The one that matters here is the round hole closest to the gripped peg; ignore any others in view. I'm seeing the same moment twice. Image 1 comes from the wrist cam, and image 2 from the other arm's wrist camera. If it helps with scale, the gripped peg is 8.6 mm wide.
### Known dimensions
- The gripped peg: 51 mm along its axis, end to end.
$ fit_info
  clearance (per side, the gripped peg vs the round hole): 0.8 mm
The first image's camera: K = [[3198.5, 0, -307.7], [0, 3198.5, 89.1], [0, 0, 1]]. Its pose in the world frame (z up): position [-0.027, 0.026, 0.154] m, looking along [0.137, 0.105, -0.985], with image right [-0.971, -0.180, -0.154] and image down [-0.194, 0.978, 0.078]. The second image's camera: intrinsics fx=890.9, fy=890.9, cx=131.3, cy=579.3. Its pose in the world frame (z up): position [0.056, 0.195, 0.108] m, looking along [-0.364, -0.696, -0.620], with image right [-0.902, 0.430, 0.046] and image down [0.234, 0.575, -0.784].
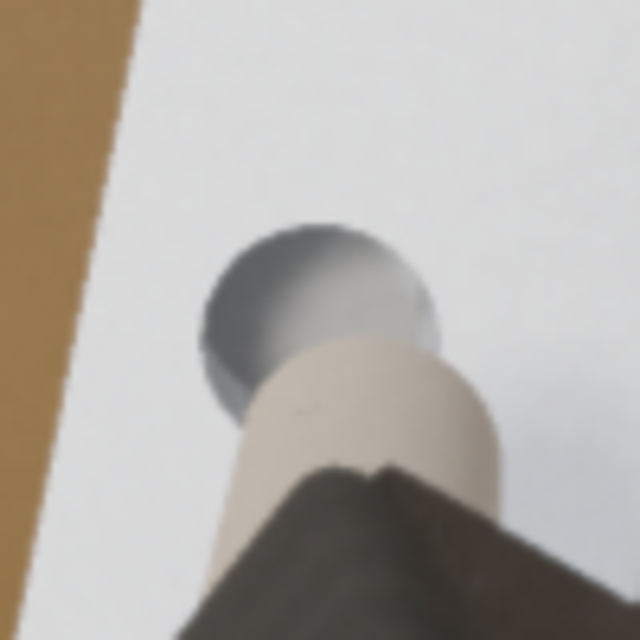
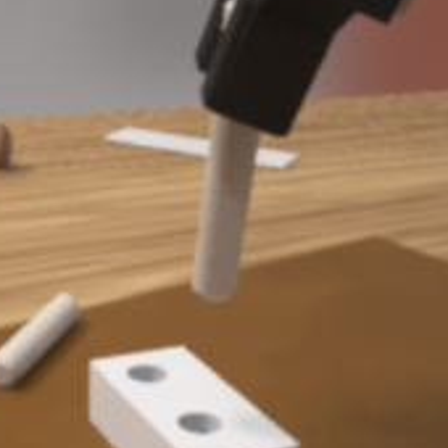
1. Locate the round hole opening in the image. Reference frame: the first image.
[319, 341]
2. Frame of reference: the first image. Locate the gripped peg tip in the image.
[371, 446]
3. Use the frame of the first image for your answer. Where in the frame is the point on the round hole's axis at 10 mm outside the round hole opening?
[329, 380]
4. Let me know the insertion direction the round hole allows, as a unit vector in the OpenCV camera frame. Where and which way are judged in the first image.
[0.15, -0.08, 0.99]
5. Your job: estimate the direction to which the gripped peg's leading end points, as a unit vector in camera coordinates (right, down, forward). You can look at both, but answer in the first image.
[0.24, -0.23, 0.94]
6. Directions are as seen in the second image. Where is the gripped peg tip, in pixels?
[213, 292]
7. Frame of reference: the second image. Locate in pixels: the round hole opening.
[199, 422]
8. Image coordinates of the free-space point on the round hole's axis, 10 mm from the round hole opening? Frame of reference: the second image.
[204, 380]
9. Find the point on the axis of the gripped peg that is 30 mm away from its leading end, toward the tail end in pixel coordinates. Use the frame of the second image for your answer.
[234, 136]
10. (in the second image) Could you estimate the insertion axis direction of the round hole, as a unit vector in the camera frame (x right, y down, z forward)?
[-0.05, 0.78, 0.62]
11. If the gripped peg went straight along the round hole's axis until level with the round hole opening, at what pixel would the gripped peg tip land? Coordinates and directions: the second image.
[199, 420]
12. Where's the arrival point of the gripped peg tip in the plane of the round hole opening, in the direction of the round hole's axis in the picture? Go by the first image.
[334, 321]
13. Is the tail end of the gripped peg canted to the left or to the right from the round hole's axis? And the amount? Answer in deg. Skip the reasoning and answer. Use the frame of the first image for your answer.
Left, 5.4°
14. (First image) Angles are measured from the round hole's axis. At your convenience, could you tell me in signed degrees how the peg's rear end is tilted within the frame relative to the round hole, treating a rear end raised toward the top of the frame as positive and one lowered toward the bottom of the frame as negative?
-8.7°
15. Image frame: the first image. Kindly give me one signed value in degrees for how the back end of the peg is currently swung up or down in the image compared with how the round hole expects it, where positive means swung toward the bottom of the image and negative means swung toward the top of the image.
+8.7°
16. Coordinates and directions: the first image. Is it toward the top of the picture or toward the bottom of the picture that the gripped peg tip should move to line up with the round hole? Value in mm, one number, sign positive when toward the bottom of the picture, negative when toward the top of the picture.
0.9
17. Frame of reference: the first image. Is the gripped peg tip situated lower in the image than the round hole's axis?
No
